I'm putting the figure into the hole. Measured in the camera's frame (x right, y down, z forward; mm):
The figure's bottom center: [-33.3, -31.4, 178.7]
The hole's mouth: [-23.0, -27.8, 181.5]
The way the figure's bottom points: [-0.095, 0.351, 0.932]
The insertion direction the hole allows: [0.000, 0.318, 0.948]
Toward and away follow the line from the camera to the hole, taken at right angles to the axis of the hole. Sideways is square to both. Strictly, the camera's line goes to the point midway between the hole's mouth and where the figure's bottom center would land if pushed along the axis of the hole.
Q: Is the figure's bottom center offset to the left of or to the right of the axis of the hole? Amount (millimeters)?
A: Left, 9.0 mm

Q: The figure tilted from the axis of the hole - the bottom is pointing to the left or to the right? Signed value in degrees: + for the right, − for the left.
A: -5.9

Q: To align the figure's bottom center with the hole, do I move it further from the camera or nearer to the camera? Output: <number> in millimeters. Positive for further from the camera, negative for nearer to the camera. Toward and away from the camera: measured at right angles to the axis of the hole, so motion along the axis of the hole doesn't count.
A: -5.5
